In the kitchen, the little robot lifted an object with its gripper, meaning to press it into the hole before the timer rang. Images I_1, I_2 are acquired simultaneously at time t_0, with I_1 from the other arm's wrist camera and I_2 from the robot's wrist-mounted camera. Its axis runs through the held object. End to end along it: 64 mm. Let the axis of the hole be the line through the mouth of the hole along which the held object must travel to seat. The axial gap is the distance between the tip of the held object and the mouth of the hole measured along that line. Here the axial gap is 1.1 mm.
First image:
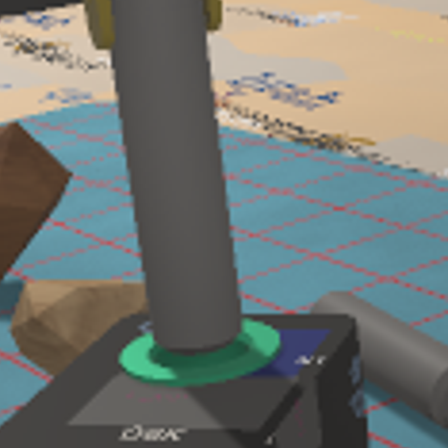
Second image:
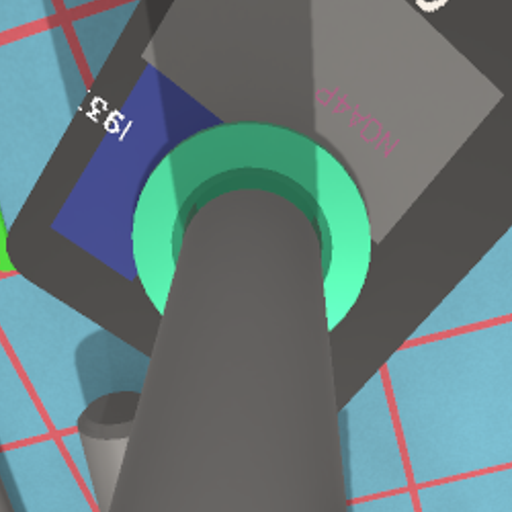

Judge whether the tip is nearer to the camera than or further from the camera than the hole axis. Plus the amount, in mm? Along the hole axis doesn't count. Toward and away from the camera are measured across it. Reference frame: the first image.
0.0 mm

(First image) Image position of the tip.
(199, 342)

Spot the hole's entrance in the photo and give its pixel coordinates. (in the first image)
(200, 347)

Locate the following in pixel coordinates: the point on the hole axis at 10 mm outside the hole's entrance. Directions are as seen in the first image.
(193, 294)

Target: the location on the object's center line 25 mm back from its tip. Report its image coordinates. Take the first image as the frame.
(180, 206)

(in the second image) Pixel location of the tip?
(251, 253)

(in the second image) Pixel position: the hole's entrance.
(252, 250)

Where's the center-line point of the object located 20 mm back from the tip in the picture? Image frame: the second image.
(245, 327)

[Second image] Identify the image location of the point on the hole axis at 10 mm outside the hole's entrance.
(249, 283)

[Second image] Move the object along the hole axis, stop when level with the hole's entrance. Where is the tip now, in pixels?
(252, 250)

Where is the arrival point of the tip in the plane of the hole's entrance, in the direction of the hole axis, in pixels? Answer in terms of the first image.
(200, 347)
